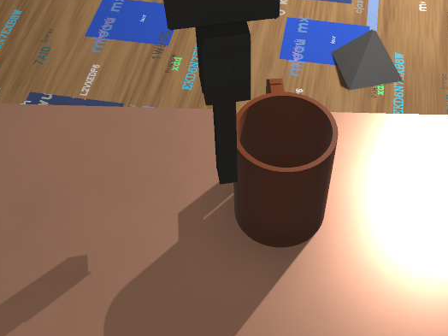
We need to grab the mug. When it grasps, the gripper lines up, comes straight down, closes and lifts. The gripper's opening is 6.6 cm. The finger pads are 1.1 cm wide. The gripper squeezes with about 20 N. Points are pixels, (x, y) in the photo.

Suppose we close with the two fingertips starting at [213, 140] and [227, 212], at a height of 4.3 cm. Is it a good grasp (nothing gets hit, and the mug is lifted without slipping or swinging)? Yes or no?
No
